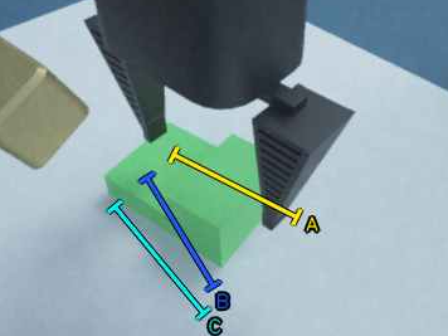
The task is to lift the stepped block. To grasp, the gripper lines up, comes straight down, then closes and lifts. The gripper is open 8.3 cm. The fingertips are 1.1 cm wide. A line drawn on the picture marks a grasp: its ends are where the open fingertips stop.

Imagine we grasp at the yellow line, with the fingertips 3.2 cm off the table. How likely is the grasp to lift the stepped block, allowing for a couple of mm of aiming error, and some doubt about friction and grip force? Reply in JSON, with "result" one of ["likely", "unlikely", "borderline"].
{"result": "likely"}
